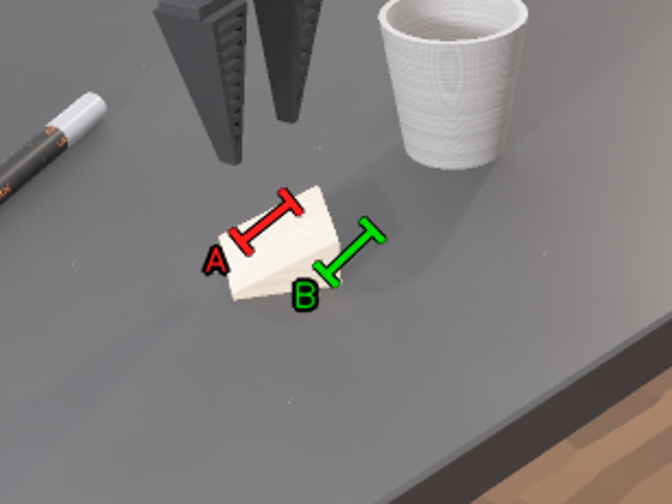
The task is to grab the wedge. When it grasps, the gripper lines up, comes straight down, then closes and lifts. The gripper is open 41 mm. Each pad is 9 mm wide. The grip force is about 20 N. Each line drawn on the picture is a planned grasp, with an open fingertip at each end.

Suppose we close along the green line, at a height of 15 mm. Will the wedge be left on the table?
Yes
